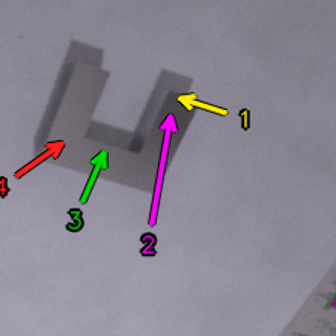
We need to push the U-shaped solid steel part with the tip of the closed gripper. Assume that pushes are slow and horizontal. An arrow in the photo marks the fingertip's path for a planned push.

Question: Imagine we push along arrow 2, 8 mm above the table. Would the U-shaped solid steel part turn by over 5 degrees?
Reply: Yes
